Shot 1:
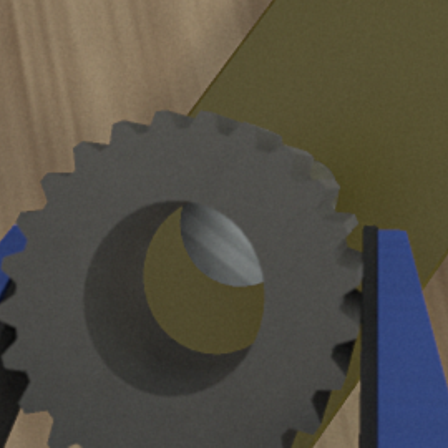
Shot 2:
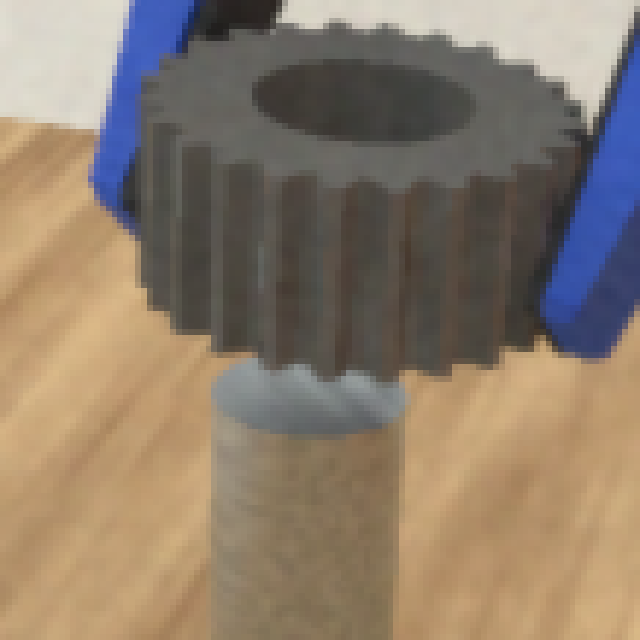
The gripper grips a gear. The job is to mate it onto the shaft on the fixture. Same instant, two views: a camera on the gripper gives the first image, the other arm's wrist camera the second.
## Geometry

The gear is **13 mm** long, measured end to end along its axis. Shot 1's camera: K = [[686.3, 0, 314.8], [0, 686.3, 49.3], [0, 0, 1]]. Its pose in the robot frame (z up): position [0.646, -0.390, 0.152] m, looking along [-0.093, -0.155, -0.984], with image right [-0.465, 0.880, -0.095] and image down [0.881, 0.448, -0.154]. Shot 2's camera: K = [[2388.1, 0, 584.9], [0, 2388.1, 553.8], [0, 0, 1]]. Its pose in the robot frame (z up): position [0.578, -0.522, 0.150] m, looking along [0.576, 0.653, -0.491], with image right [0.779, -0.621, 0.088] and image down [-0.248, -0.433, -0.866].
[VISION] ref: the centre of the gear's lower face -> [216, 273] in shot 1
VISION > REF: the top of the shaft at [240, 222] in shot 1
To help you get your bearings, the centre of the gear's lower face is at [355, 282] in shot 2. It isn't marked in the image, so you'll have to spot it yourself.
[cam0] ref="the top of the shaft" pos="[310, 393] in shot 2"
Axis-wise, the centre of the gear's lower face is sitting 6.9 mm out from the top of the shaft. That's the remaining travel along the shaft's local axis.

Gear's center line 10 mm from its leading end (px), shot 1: [184, 290]
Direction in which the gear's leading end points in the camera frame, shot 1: [0.12, 0.18, 0.98]
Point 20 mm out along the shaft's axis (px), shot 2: [319, 109]
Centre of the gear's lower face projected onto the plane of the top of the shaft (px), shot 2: [351, 374]
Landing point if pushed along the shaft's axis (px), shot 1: [231, 262]

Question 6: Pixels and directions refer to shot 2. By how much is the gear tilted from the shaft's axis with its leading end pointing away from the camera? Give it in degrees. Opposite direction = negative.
2

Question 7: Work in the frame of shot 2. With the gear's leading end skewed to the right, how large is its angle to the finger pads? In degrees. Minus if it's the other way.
-1

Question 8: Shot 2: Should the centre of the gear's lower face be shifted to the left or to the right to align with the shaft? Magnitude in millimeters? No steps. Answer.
Left, 2.7 mm

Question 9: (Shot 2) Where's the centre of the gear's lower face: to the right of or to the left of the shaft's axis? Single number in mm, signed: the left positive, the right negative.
-2.7

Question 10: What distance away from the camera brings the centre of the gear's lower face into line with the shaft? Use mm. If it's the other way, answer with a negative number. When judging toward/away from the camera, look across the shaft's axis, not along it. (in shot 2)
-3.3

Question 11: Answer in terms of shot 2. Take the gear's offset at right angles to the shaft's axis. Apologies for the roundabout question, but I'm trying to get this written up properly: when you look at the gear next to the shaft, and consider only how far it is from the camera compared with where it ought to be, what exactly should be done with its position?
Move it closer to the camera
